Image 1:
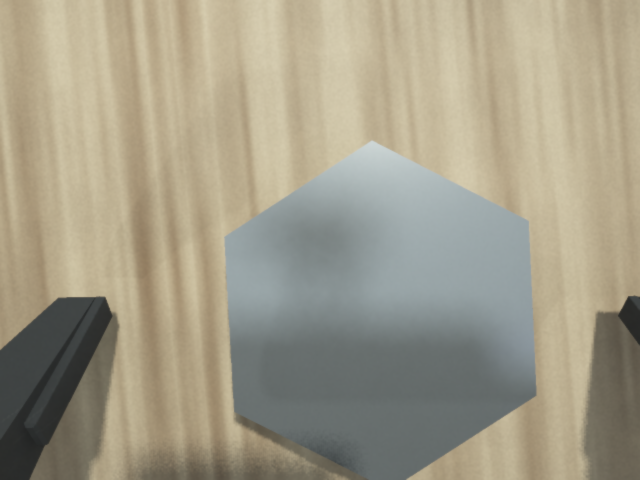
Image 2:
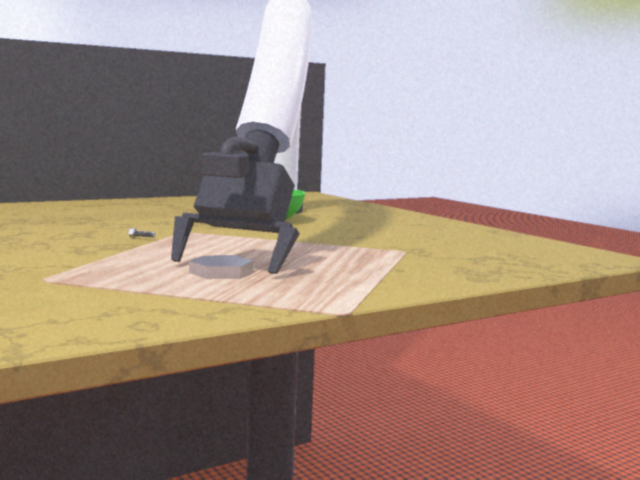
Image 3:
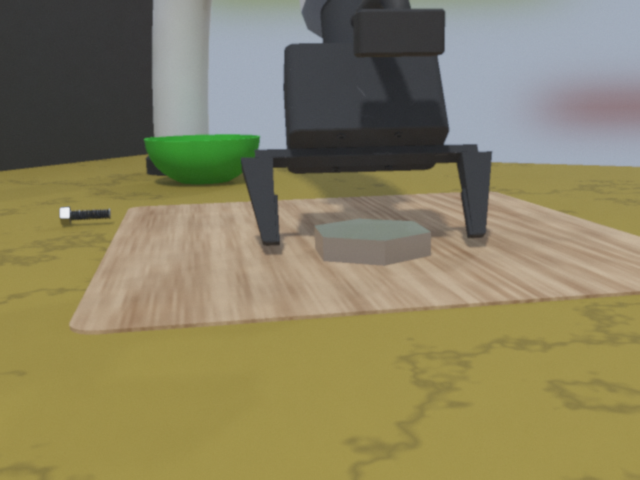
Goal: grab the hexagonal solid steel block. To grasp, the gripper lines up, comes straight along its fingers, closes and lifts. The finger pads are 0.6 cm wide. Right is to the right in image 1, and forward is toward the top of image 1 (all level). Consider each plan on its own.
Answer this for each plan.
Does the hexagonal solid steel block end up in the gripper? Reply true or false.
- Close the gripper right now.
true
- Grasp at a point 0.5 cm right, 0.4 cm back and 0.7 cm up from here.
false
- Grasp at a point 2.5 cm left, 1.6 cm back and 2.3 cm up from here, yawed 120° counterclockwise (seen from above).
false
